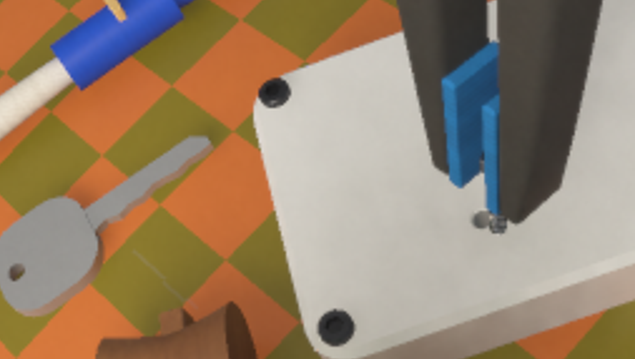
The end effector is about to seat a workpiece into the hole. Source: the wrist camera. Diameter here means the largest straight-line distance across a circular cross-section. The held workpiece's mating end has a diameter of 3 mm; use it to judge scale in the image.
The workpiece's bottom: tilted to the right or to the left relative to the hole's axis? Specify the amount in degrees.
Unclear from this view: probably between 32 deg left and 1 deg left. A closer look or another angle would help.

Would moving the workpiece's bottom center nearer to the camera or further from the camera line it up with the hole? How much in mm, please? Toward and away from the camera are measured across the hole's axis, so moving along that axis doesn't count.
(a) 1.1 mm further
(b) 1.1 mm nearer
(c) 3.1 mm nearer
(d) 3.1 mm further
d

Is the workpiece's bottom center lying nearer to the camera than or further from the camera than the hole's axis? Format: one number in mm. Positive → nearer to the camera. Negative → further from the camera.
3.1

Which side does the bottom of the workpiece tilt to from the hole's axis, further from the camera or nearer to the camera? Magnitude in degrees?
Hard to tell from this view: somewhere between 14 deg nearer and 23 deg further. A closer look or another angle would help.

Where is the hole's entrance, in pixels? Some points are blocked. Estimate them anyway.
[482, 218]

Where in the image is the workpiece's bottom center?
[498, 227]

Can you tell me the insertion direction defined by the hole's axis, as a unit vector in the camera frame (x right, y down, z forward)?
[0.20, 0.38, 0.90]

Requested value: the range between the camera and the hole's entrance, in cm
18.4 cm

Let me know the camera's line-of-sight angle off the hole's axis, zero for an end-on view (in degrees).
31

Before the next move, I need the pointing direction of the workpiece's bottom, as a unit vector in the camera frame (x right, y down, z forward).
[0.07, 0.49, 0.87]

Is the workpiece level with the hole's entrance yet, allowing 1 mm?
yes

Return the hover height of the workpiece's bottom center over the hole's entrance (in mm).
0.7

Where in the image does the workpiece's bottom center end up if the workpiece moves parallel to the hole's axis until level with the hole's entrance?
[498, 229]
